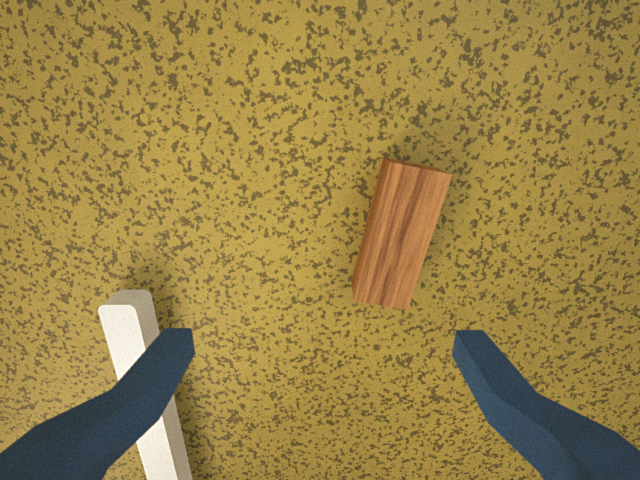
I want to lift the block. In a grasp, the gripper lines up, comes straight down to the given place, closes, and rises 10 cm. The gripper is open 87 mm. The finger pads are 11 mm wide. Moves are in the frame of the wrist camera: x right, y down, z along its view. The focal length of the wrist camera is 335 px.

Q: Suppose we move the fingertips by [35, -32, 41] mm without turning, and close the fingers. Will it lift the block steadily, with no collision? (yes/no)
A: no

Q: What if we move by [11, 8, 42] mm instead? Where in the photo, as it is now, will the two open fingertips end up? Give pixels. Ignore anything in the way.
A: [251, 331] and [440, 333]

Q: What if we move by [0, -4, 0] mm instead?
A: [193, 328] and [453, 330]

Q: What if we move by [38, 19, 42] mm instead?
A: [310, 355] and [499, 356]

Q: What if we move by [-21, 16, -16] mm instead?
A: [101, 414] and [402, 417]

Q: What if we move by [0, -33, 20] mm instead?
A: [212, 242] and [433, 243]

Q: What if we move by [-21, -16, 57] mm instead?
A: [194, 275] and [366, 276]

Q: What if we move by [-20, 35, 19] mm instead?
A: [160, 416] and [382, 419]
